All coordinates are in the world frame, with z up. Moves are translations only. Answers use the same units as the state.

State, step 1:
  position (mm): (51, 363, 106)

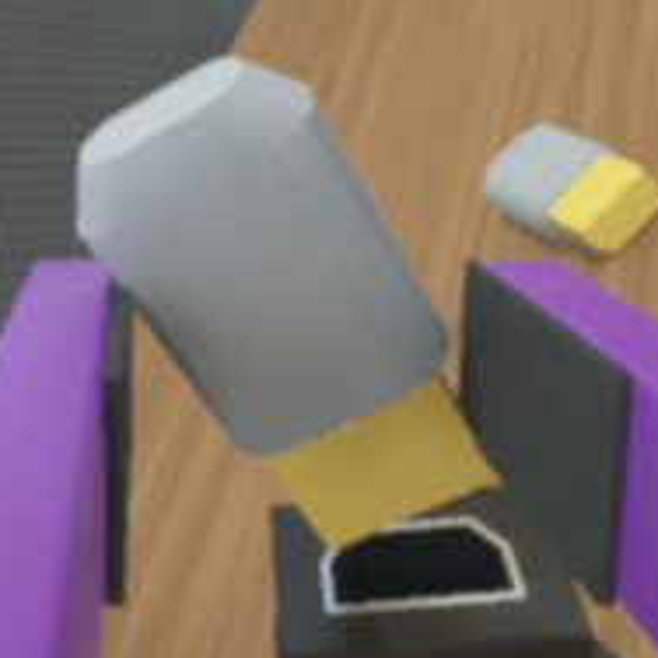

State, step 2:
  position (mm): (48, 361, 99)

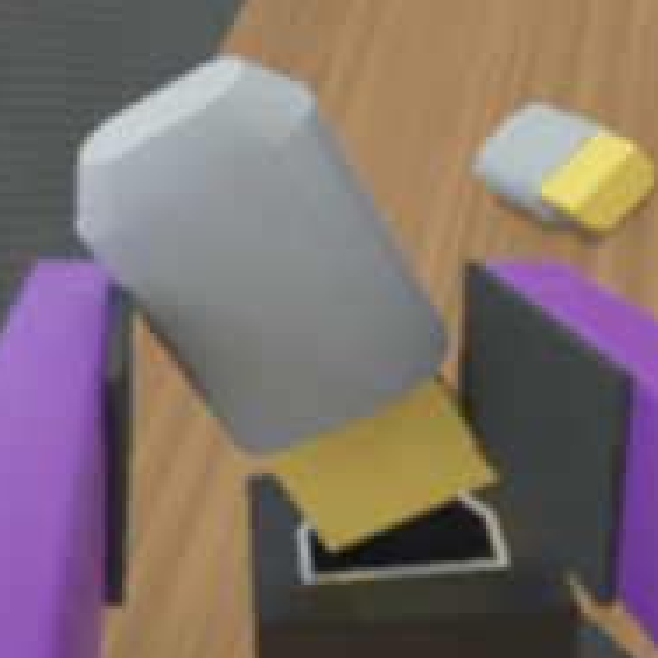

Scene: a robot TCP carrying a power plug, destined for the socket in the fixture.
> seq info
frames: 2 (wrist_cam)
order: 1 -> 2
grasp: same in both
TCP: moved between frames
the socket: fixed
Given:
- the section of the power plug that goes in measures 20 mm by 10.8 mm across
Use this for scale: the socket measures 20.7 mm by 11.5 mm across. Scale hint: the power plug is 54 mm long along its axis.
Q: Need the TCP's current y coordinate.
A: 361
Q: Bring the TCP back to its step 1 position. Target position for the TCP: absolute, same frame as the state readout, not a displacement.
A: (51, 363, 106)
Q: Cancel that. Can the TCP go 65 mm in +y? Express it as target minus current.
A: (0, 65, 0)
